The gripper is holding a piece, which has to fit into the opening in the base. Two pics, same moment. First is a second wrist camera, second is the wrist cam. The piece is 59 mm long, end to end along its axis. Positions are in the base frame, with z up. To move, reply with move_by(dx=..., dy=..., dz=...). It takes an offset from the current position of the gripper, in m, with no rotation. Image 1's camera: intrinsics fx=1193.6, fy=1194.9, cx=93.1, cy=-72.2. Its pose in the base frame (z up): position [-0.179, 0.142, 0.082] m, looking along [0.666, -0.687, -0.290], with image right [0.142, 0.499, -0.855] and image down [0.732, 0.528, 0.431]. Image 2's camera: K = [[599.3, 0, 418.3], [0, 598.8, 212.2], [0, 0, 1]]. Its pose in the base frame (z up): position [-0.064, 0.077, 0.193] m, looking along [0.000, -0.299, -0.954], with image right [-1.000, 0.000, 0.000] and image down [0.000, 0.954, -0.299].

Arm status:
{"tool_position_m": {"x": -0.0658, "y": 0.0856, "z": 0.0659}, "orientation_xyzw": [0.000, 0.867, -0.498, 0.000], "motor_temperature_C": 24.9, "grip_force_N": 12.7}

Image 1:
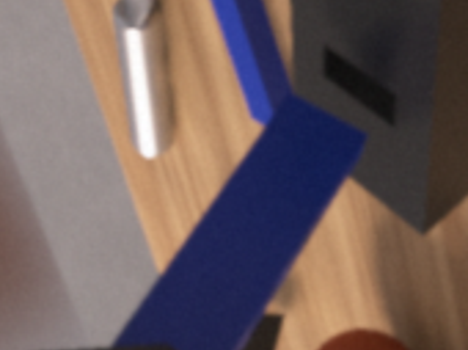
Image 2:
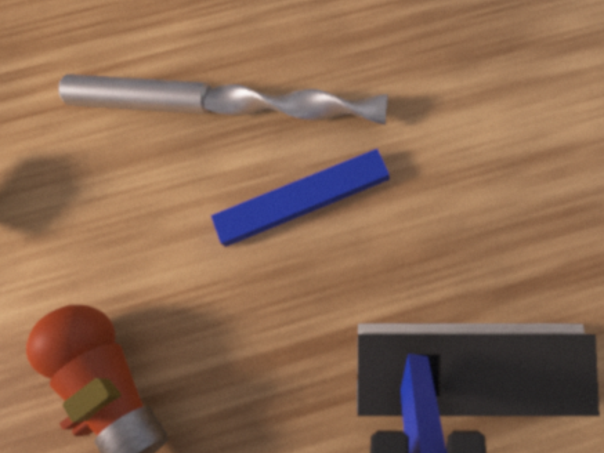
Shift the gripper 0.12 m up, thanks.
move_by(dx=0.0000, dy=0.0000, dz=0.1200)
